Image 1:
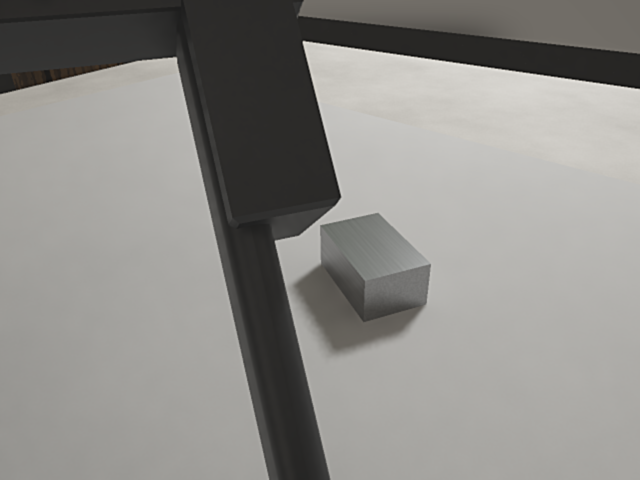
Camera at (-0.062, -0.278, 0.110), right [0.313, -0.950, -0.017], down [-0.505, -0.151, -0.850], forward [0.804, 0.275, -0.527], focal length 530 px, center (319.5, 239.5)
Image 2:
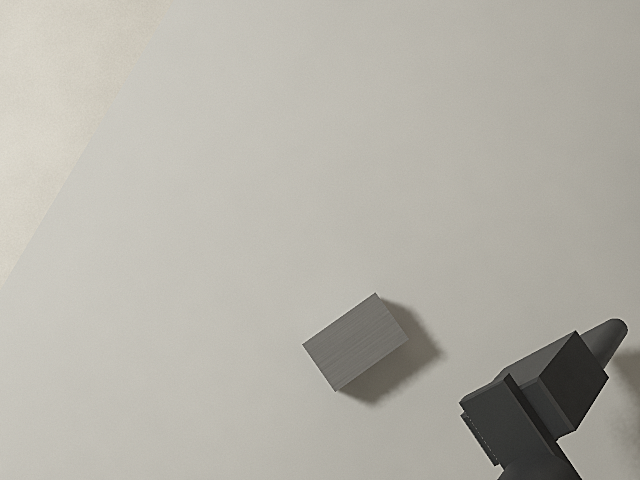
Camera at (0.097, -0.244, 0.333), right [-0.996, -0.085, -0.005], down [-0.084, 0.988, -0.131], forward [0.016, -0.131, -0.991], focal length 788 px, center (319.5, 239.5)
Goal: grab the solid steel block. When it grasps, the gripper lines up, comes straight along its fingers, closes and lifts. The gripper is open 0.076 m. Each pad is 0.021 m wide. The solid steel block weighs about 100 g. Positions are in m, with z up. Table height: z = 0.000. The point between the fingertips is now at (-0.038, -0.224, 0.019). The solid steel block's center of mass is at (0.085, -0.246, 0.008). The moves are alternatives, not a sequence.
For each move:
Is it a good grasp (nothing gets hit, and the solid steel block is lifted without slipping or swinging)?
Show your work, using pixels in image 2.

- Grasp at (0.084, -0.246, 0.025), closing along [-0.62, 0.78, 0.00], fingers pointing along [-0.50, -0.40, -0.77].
Open fingertips: (304, 260) and (414, 425)
Their height above the table: 0.025 m
Way in: clear.
Between the pads: nothing. They close 0.003 m short of it.
Answer: No

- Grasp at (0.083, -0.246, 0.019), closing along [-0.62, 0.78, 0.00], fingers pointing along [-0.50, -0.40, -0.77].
Open fingertips: (308, 261) and (415, 423)
Their height above the table: 0.019 m
Way in: clear.
The fingers overlap it by 0.006 m from their tips.
Width at the pads: 0.022 m
Once gripped, the pads press on it head-on.
Weight: about 100 g
Center of mass: (354, 341)
The pads can hold that.
Answer: Yes

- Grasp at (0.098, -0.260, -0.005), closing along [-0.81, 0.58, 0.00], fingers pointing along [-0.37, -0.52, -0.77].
Open fingertips: (257, 250) and (392, 365)
Their height above the table: -0.005 m
Way in: a finger hits the table at (378, 401).
Answer: No

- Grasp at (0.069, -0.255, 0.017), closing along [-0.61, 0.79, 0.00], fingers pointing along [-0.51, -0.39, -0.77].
Open fingertips: (345, 244) and (451, 405)
Their height above the table: 0.017 m
Way in: clear.
The fingers overlap it by 0.008 m from their tips.
Width at the pads: 0.022 m
Once gripped, the pads press on it head-on.
Weight: about 100 g
Center of mass: (354, 341)
The pads can hold that.
Answer: Yes

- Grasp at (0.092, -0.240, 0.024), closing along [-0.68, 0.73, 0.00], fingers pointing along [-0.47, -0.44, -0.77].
Open fingertips: (277, 279) and (399, 435)
Their height above the table: 0.024 m
Way in: clear.
Between the pads: nothing. They close 0.002 m short of it.
Answer: No
